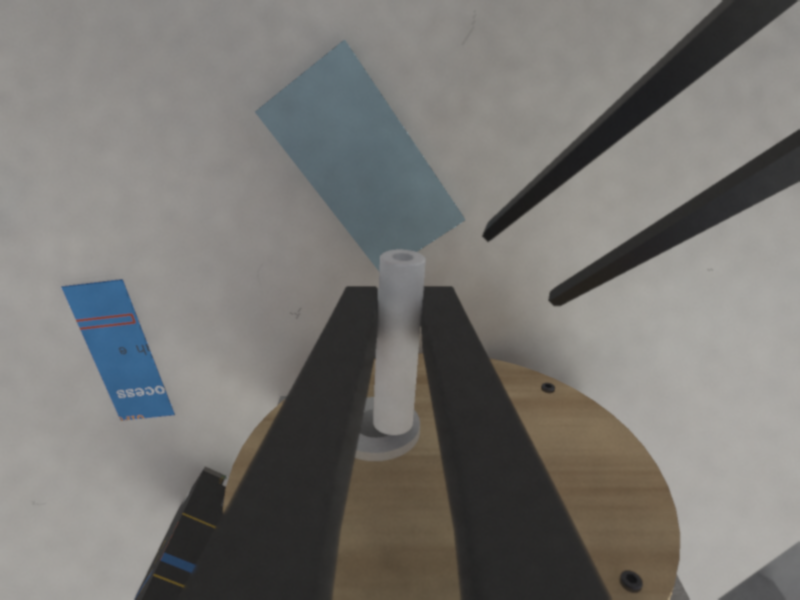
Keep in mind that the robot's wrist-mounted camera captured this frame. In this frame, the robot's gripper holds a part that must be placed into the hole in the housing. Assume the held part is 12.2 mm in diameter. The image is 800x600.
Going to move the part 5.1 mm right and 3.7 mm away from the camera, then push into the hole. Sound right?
No. That move goes the wrong way. Tilt the part's rear end 3 degrees left, pivoting on its tip. Shift the part 5.1 mm left and 3.7 mm away from the camera. Then guide it straight in.

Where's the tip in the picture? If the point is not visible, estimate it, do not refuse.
[392, 421]

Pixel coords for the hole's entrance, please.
[376, 422]

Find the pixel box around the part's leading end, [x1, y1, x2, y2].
[373, 409, 412, 434]

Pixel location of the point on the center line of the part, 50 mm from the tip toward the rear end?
[402, 272]

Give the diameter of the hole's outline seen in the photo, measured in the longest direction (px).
44 px

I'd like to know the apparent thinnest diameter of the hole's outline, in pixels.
29 px

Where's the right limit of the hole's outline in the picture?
[398, 422]

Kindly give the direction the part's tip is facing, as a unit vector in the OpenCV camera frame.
[-0.06, 0.91, 0.41]

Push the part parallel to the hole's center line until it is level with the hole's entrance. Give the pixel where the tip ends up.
[393, 430]

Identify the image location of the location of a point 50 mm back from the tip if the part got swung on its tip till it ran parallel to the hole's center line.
[391, 272]
